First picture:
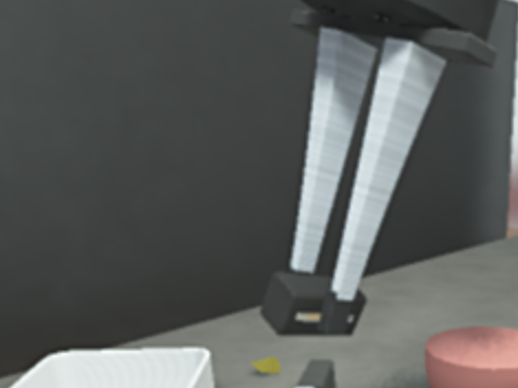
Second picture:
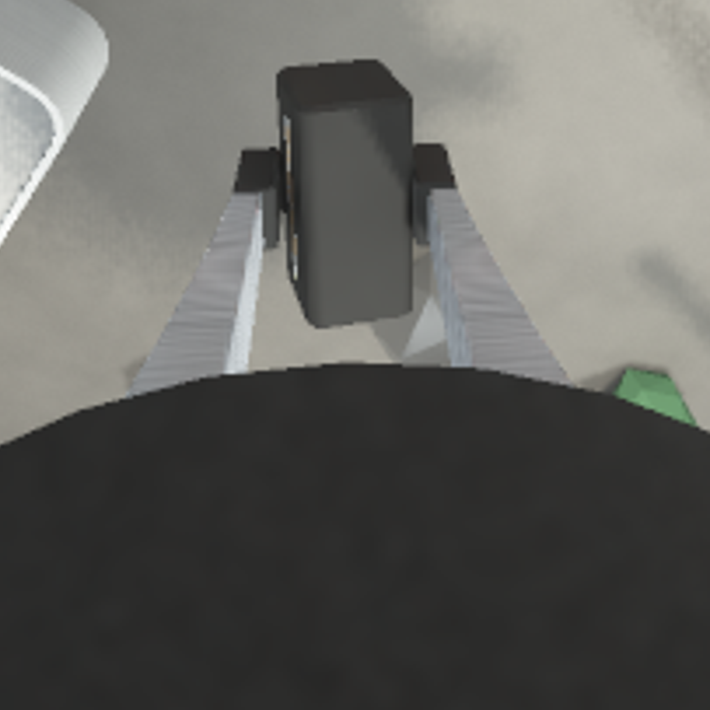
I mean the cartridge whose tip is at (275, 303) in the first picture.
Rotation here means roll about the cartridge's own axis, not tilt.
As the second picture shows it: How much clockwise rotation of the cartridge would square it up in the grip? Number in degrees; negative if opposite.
13
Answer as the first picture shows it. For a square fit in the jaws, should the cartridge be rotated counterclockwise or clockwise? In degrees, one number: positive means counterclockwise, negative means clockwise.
13
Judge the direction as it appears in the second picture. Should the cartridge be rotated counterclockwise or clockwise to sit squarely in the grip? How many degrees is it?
13 degrees clockwise
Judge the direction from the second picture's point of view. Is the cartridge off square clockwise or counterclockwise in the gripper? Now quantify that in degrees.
13 degrees counterclockwise
